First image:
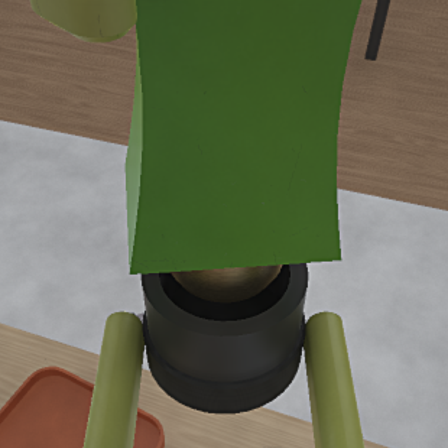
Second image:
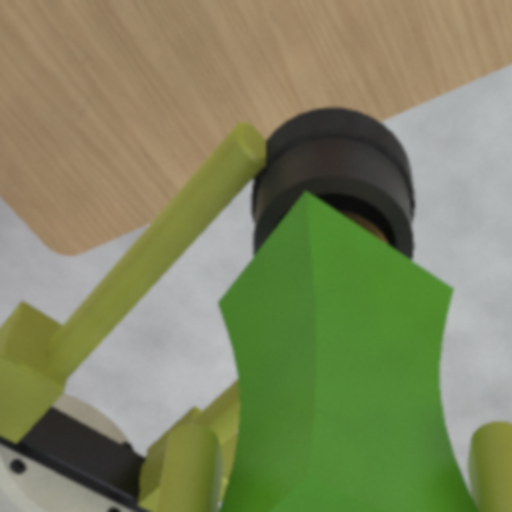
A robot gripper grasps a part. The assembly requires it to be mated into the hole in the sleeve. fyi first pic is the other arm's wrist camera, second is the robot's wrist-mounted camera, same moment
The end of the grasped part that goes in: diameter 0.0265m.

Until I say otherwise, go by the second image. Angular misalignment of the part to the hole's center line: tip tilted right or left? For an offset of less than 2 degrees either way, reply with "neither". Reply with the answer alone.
neither
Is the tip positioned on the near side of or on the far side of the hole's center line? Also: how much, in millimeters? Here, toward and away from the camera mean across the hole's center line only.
0.4 mm to the near side
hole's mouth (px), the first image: (224, 271)
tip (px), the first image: (223, 265)
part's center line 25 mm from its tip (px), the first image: (227, 173)
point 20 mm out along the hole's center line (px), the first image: (225, 201)
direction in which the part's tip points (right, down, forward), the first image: [-0.03, 0.61, 0.79]
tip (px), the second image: (333, 252)
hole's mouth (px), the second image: (333, 250)
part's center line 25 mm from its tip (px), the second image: (336, 321)
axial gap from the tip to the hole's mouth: 1.5 mm
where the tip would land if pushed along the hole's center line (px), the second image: (333, 249)
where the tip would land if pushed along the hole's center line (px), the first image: (223, 270)
